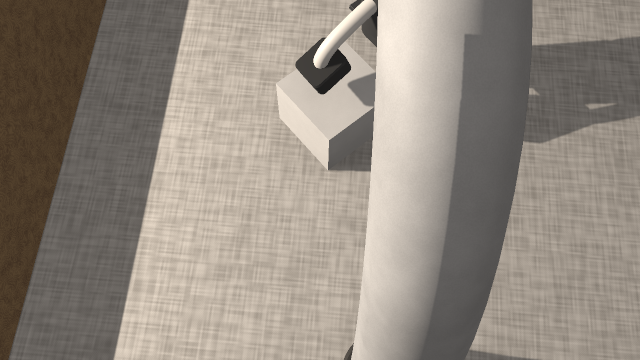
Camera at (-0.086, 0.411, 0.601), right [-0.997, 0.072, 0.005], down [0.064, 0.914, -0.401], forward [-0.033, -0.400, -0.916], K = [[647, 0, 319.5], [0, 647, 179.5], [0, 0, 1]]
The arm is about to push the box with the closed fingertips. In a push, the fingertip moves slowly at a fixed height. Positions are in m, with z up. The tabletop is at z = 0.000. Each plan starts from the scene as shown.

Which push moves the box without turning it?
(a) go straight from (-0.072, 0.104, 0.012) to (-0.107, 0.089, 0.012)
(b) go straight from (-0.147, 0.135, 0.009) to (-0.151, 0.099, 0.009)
(a)

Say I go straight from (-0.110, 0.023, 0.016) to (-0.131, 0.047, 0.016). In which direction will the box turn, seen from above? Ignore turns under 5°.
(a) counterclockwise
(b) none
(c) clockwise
c

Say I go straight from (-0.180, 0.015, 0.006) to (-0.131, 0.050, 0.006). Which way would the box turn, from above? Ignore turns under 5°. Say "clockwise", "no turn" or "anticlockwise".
anticlockwise

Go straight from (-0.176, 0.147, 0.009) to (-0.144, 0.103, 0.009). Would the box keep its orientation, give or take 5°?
Yes.

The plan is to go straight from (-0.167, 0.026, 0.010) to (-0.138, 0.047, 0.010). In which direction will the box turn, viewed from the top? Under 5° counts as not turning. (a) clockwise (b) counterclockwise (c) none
b

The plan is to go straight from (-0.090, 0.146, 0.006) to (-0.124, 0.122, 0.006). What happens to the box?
It slides, and turns counterclockwise by about 15° (seen from above).

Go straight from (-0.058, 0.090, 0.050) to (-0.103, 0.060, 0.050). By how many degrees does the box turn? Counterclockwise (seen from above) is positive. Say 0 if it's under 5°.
-25

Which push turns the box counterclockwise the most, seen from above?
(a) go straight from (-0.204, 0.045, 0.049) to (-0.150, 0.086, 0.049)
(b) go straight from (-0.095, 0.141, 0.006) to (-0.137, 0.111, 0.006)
(b)

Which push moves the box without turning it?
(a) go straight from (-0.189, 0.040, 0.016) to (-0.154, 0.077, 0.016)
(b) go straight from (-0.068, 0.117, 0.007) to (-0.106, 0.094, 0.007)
(b)
